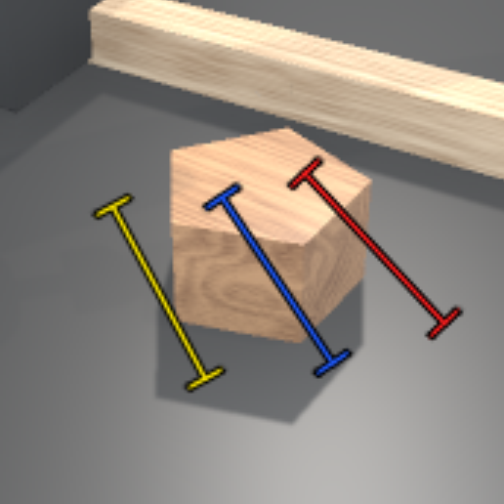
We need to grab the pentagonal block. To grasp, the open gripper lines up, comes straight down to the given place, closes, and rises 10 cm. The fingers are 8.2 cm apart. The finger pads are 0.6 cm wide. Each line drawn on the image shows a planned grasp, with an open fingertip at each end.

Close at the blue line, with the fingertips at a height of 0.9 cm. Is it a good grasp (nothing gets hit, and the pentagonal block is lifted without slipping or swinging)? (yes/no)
yes
